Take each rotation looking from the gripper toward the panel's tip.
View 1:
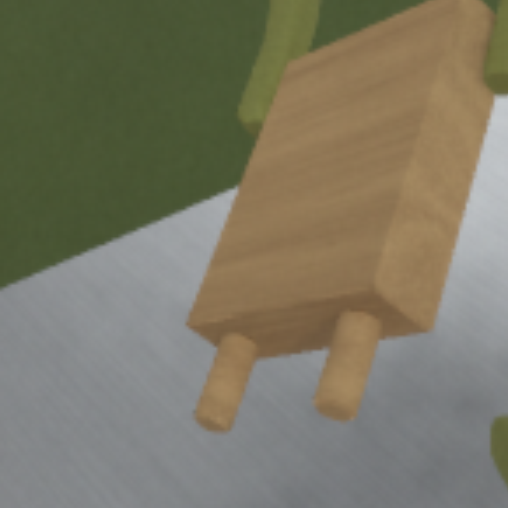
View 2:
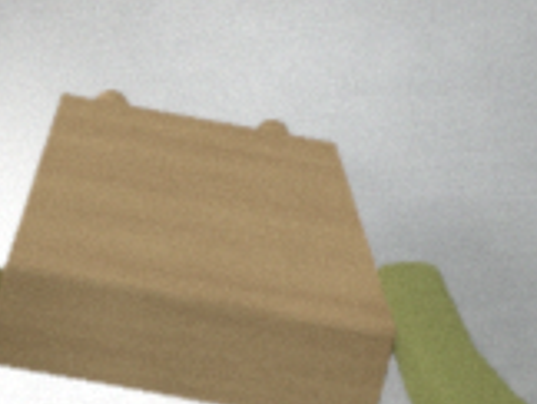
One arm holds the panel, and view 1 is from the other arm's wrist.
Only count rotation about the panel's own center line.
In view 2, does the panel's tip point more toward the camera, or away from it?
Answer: Away
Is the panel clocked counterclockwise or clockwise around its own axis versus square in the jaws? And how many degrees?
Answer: Clockwise, 10.7°
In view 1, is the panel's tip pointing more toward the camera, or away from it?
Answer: Toward
